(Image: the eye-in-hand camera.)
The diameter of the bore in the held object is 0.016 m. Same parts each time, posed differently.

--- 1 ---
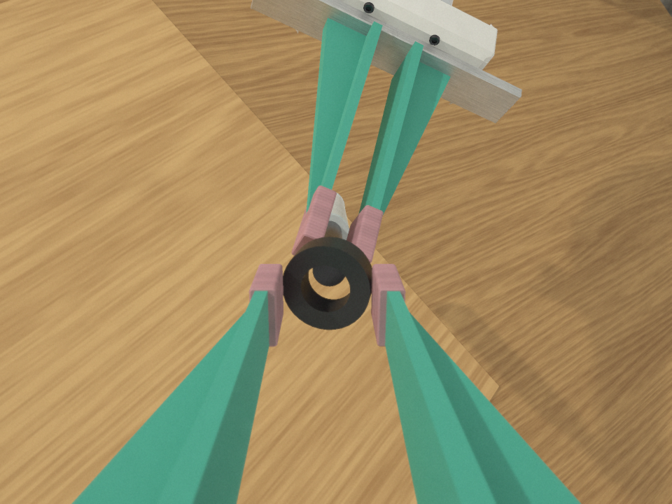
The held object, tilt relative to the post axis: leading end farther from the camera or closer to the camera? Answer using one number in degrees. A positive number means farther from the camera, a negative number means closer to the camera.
-5
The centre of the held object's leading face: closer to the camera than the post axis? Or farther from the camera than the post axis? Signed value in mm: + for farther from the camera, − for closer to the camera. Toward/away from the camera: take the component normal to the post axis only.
1.4
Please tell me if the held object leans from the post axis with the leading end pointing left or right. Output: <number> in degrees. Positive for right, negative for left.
12
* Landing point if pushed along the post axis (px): [331, 274]
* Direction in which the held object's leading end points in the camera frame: [0.18, -0.31, 0.93]

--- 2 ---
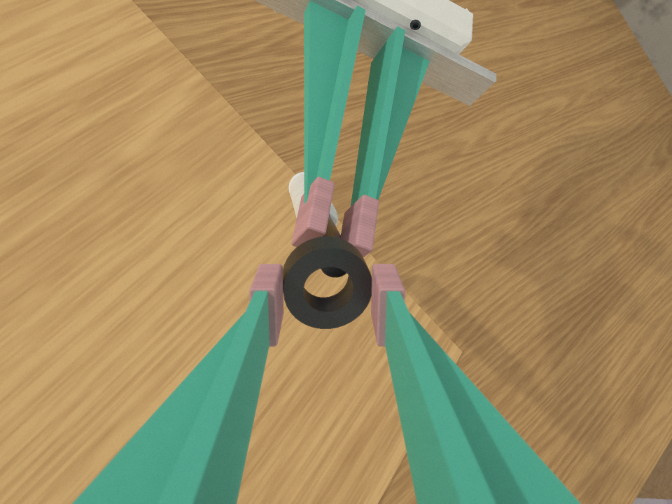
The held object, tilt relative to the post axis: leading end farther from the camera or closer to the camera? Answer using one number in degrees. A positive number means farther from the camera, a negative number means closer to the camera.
-5
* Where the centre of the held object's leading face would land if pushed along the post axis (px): [321, 267]
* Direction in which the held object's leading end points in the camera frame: [-0.13, -0.38, 0.92]

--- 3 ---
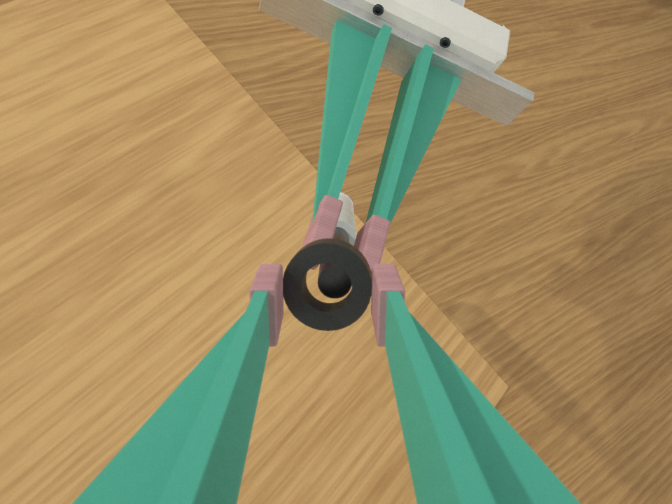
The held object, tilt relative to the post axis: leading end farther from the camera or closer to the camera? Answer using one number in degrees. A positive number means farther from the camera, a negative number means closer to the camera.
5
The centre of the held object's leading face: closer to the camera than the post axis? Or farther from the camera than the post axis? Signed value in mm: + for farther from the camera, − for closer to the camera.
-1.2
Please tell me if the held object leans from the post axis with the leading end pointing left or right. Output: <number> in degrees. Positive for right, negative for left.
4
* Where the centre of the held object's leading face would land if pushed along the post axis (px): [329, 278]
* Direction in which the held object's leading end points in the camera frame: [0.08, -0.18, 0.98]

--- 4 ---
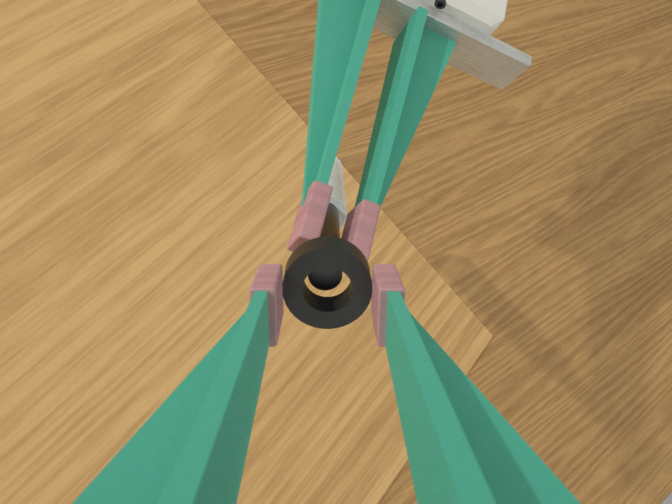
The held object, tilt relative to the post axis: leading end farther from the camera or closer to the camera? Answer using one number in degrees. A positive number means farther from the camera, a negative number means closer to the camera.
0
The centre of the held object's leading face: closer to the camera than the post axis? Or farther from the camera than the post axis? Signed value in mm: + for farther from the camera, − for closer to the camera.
-0.6
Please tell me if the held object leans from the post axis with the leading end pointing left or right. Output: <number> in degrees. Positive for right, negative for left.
0
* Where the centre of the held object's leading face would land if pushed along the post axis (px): [327, 273]
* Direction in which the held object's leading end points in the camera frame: [-0.01, -0.39, 0.92]

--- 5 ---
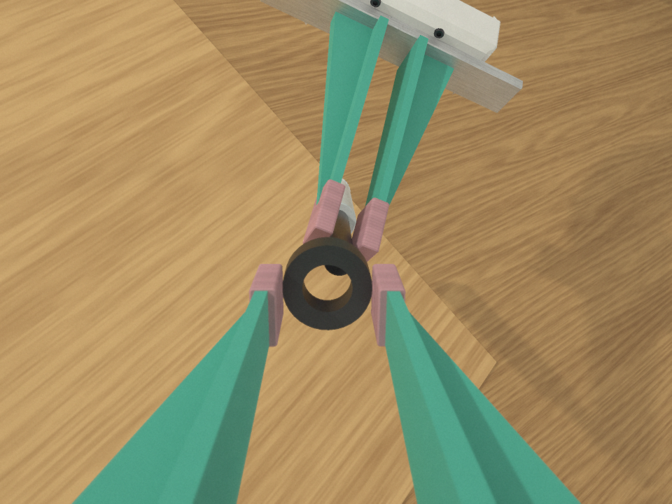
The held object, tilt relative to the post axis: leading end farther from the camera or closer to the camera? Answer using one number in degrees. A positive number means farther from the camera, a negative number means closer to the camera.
0
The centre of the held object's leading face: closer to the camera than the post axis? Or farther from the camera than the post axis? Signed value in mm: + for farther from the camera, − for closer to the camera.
0.4
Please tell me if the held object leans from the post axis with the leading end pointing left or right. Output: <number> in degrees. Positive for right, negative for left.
0
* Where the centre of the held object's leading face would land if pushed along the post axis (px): [327, 262]
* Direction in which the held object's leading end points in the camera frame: [-0.01, -0.28, 0.96]

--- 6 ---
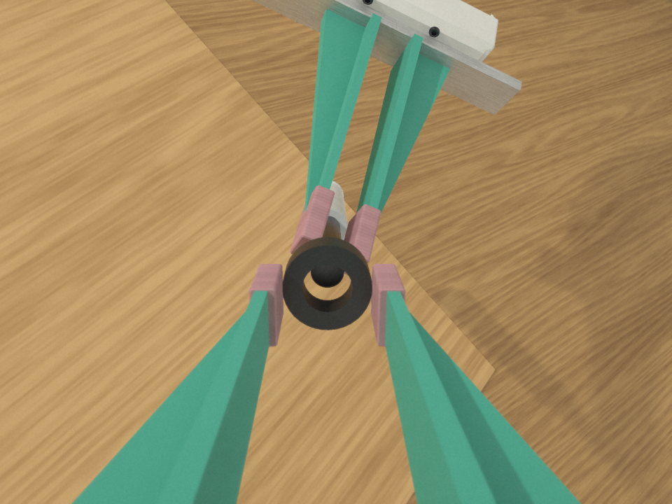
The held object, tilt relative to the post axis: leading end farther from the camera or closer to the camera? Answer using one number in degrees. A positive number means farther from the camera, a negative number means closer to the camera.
0
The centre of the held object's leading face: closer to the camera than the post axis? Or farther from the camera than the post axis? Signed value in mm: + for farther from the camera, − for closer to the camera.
0.0
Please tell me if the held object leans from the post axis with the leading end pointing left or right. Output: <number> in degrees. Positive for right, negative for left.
0
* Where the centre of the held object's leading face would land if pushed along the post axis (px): [327, 271]
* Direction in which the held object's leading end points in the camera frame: [-0.01, -0.28, 0.96]

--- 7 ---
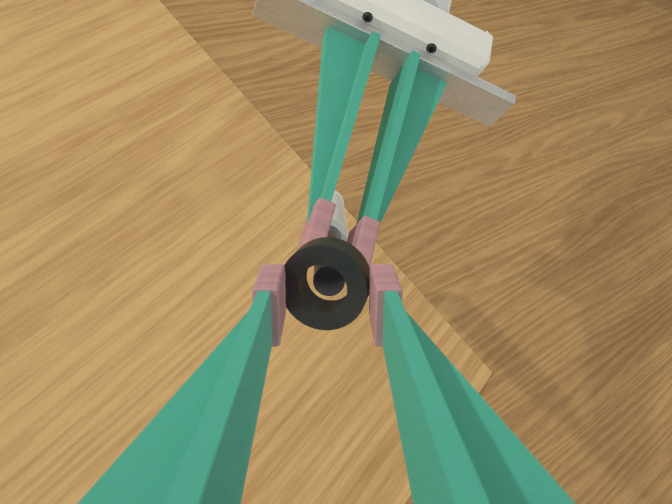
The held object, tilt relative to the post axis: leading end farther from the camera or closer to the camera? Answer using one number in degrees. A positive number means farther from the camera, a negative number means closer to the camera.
0
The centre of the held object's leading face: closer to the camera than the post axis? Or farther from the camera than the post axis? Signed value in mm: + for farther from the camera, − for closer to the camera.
-6.2
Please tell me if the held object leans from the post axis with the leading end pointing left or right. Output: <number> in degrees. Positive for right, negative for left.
13
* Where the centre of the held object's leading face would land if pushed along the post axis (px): [329, 265]
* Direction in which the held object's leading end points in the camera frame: [0.21, -0.27, 0.94]

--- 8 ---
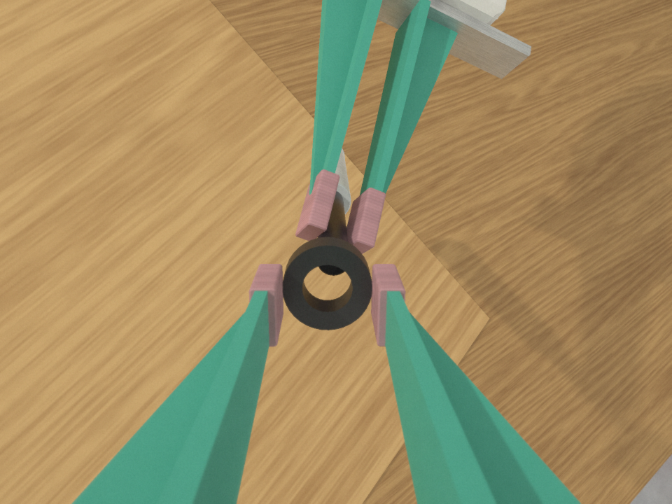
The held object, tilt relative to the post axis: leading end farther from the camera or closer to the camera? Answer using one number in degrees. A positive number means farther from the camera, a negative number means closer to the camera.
8
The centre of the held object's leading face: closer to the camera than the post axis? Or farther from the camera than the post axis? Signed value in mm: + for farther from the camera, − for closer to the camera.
1.1
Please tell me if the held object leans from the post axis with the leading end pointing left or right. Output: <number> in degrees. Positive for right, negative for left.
0
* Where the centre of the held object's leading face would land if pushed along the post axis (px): [327, 264]
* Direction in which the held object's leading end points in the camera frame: [-0.01, -0.28, 0.96]
